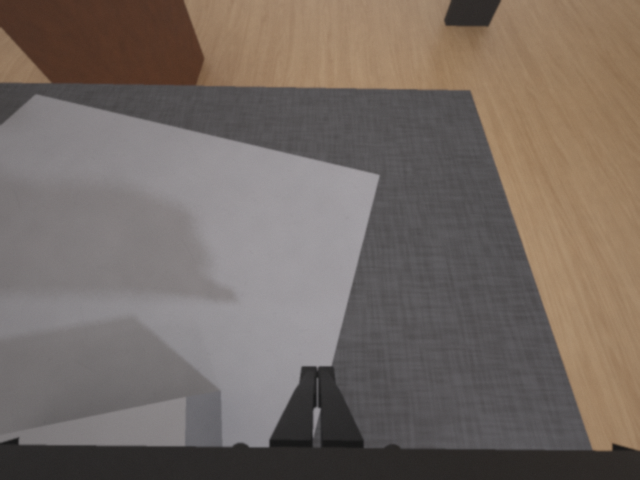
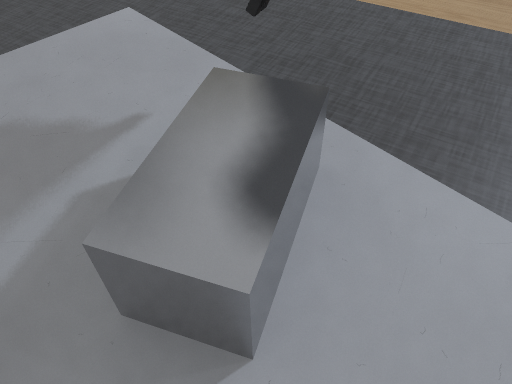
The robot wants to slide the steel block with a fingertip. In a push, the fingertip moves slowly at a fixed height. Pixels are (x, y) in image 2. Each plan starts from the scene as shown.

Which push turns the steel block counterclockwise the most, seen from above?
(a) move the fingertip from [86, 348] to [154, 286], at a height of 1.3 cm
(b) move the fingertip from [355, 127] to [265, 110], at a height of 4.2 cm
(b)
